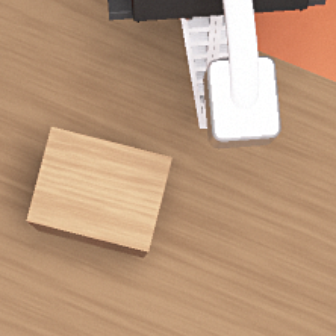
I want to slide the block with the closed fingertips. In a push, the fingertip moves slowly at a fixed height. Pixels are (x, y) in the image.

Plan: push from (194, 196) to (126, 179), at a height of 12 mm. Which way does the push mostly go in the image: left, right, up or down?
left

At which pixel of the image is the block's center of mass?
(100, 197)

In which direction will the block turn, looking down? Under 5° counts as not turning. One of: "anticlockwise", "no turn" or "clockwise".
anticlockwise
